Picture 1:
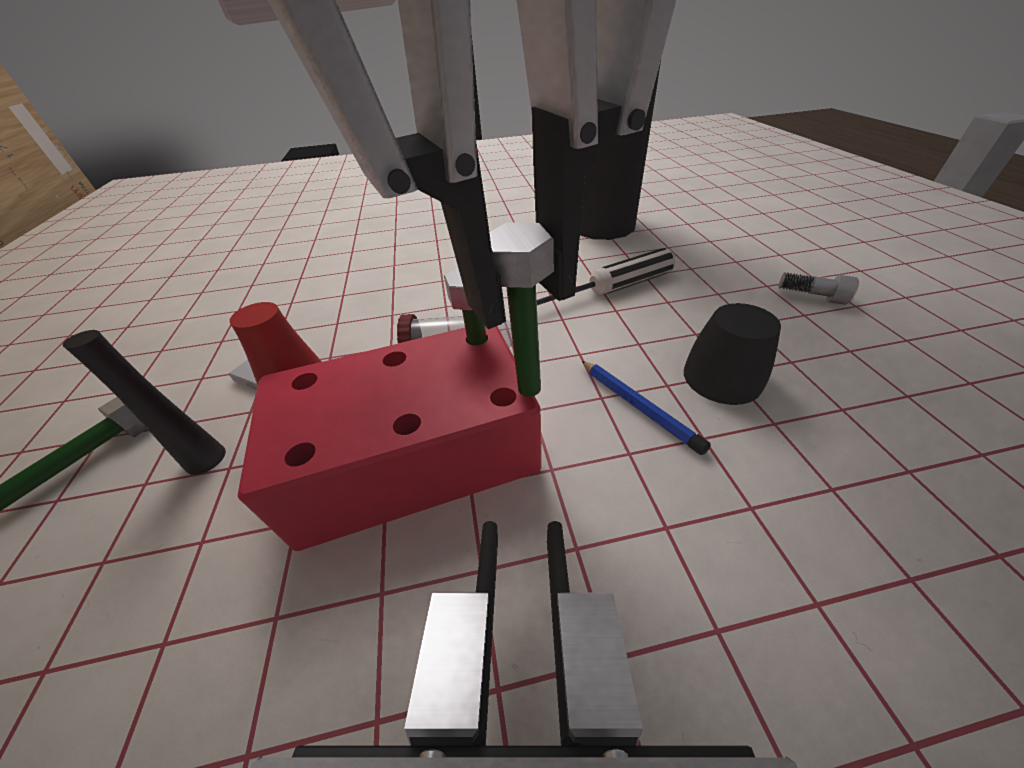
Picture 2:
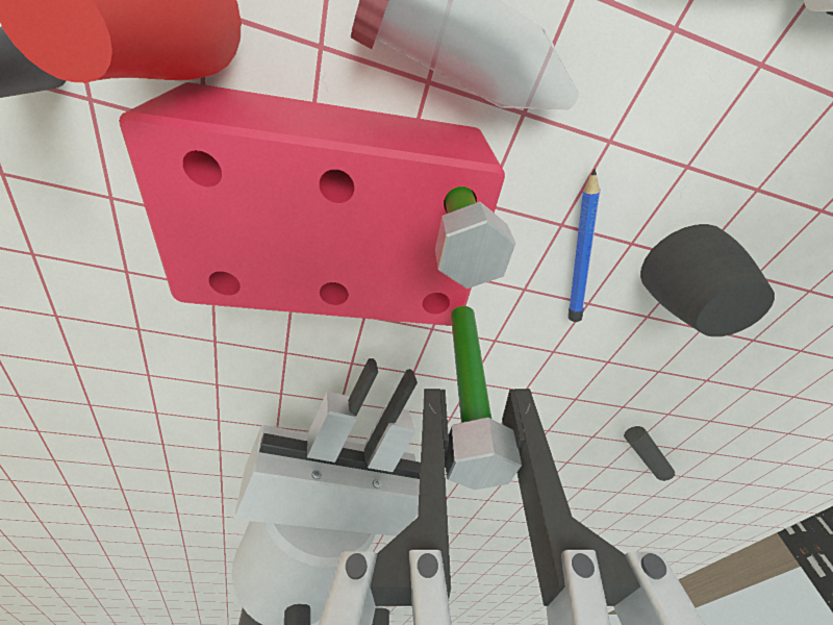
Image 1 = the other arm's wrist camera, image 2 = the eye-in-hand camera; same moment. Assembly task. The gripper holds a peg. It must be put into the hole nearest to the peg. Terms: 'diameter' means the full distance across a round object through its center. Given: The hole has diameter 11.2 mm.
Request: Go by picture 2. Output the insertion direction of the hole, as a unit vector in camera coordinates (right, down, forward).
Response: [-0.04, -0.65, 0.76]

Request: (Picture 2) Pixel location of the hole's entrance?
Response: (436, 303)

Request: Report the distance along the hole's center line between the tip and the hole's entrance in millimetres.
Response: 3 mm

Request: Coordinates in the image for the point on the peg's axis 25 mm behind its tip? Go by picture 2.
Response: (468, 361)

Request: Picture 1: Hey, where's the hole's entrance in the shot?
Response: (503, 396)

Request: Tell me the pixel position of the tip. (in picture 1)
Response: (529, 388)

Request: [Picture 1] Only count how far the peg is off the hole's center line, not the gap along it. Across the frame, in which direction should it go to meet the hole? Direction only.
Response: left

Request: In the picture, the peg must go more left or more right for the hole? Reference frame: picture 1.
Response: More left

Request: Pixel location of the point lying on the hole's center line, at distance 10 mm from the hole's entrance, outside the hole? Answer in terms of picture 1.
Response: (501, 379)

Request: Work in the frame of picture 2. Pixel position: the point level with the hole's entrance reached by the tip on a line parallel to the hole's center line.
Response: (461, 310)

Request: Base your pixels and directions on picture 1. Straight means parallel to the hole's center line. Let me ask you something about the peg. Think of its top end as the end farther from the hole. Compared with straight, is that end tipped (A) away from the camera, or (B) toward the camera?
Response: B

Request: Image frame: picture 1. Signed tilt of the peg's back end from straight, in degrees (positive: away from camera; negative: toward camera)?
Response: -2°

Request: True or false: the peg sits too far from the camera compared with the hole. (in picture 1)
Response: True

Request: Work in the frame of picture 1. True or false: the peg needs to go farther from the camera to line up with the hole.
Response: False

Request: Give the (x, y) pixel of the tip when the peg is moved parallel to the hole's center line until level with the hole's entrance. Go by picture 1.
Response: (529, 393)

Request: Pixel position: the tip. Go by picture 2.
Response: (462, 314)

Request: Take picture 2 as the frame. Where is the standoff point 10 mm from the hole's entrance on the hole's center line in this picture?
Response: (438, 319)

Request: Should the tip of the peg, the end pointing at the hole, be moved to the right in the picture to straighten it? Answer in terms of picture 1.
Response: No

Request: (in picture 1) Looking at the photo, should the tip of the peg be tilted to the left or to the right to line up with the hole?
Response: To the left.
